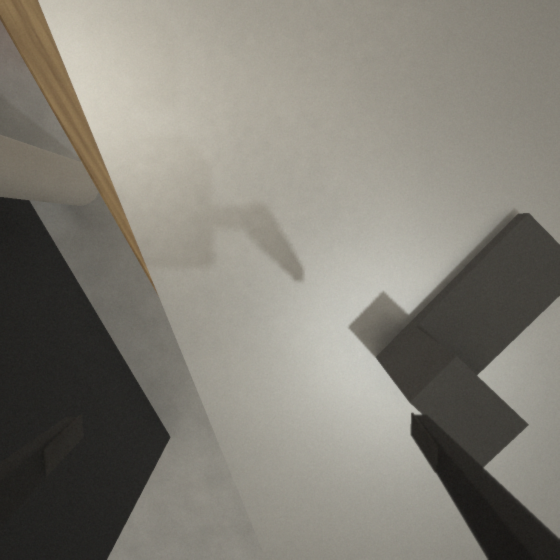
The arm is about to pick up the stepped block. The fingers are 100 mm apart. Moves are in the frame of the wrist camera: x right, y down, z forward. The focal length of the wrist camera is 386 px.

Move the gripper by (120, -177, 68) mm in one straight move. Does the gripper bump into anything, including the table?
No.

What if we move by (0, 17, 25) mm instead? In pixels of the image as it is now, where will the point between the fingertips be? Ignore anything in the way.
(252, 445)

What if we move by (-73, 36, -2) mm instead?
(2, 548)

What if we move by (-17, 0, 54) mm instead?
(218, 379)
